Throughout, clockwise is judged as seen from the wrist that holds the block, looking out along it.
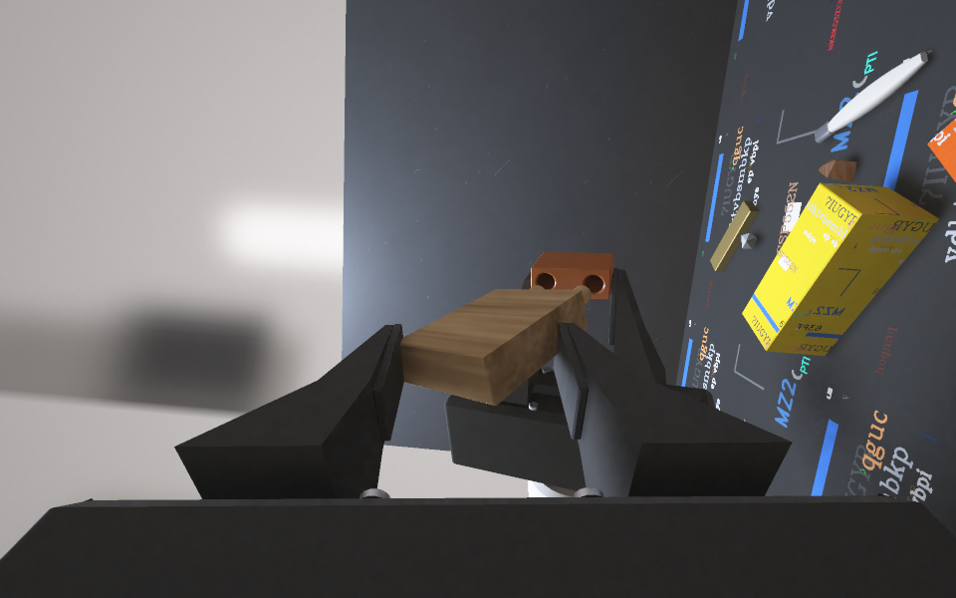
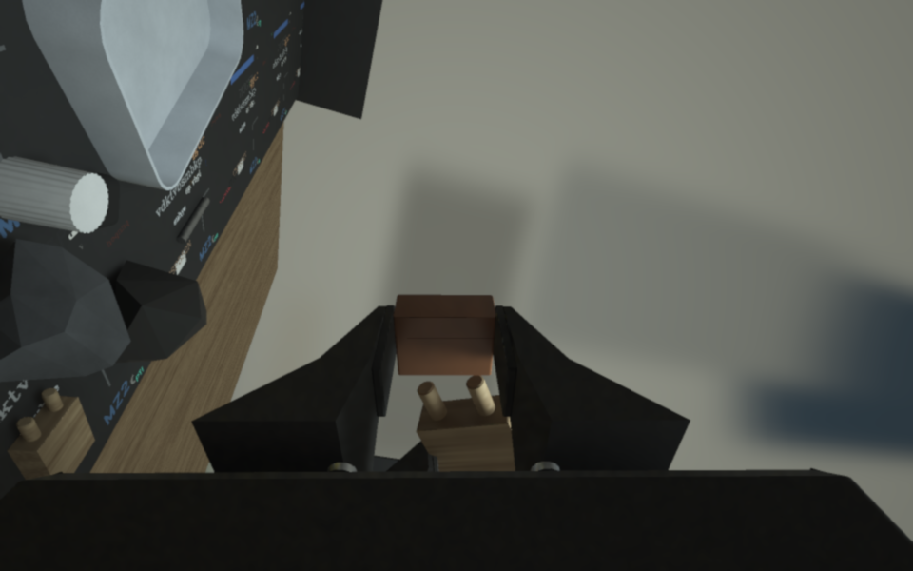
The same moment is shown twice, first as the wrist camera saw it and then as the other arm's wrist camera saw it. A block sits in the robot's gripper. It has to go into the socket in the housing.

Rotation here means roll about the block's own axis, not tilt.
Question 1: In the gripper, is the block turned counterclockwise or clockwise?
counterclockwise
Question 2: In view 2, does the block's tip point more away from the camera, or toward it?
toward
